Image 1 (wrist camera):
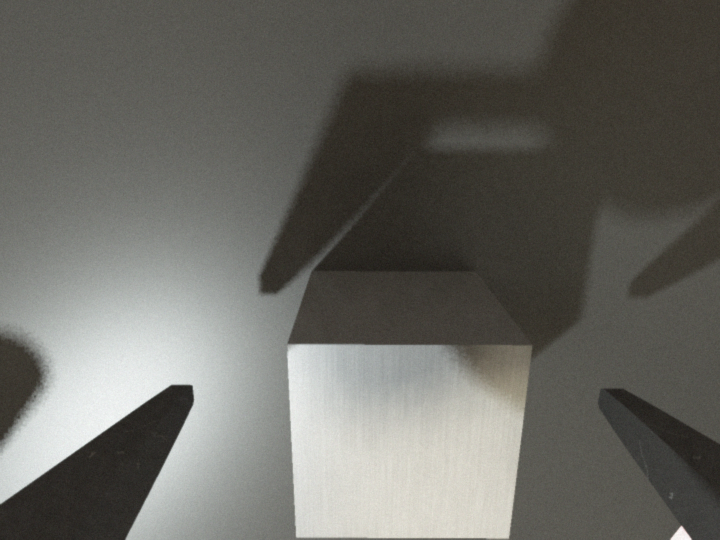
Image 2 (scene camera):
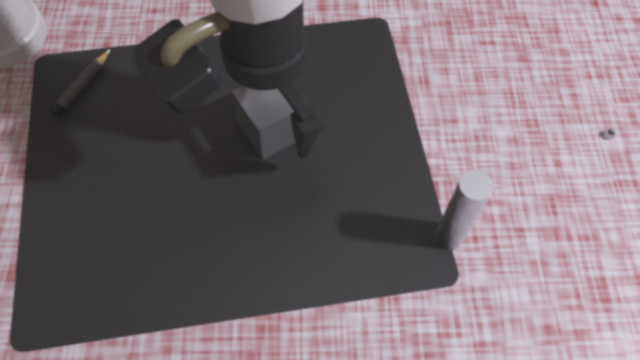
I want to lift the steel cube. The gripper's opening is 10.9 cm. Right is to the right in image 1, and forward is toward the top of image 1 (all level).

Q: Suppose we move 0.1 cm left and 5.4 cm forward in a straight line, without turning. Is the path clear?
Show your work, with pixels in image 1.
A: Path of the gripper's tip: (396, 394) to (398, 193)
Height above the table: 2.9 cm to 2.9 cm
Nothing is in the way.
Answer: Yes.
